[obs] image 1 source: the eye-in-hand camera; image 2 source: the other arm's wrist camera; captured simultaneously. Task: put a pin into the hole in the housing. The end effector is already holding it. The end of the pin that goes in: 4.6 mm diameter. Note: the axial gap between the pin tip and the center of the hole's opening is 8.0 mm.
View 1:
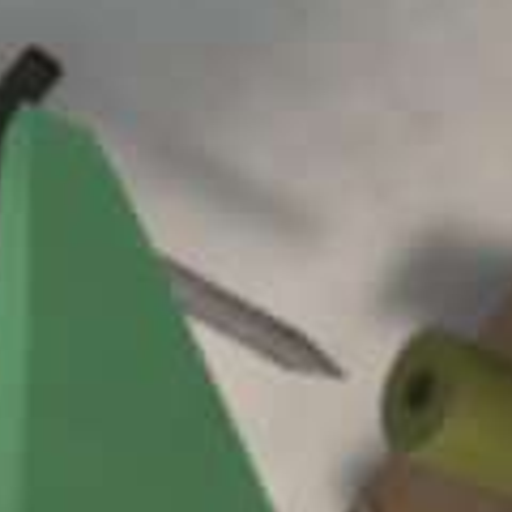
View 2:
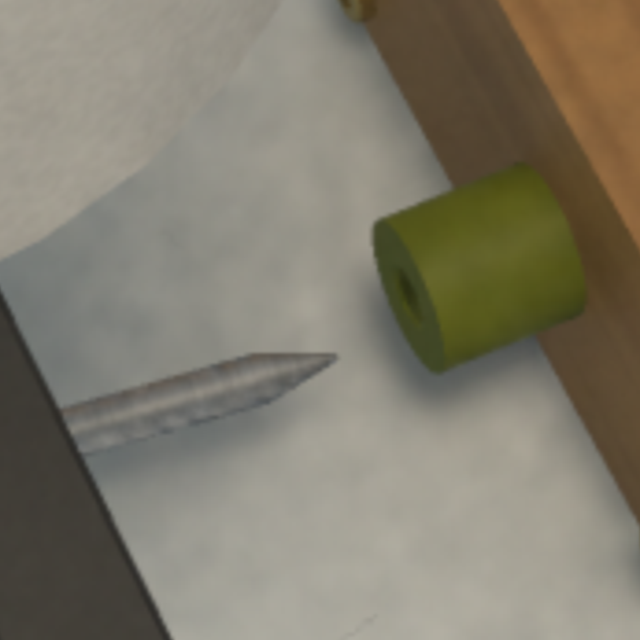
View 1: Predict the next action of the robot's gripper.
Swing the pin's rear end 6° down in the image and 4° away from the camera, pivoting on its leading end. Shift the pin 2.1 mm up in the image and 1.4 mm toward the camera. Then guide it straight in.
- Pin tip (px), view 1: (344, 378)
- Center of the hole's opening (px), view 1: (417, 388)
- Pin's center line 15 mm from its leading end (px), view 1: (235, 318)
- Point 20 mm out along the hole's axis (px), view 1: (262, 322)
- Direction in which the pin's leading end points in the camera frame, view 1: [0.84, 0.49, 0.22]
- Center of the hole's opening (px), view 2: (408, 297)
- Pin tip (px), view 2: (337, 356)
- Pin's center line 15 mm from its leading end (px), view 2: (172, 404)
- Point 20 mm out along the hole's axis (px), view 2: (199, 382)
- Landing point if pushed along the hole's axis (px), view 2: (420, 322)
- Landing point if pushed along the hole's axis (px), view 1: (404, 403)
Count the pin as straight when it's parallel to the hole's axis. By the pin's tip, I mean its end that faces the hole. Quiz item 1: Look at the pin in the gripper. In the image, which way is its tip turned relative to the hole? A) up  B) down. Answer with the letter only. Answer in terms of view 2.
B
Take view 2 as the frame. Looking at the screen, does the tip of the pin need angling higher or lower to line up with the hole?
Higher
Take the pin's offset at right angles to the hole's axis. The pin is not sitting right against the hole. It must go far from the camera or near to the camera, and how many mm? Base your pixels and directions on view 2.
Far from the camera, by 0.8 mm.
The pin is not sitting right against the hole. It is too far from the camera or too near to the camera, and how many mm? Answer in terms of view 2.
Too near to the camera, by 0.8 mm.
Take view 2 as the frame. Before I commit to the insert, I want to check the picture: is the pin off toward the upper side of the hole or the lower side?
It's off toward the lower side in the picture.
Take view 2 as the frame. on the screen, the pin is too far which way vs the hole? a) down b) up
a
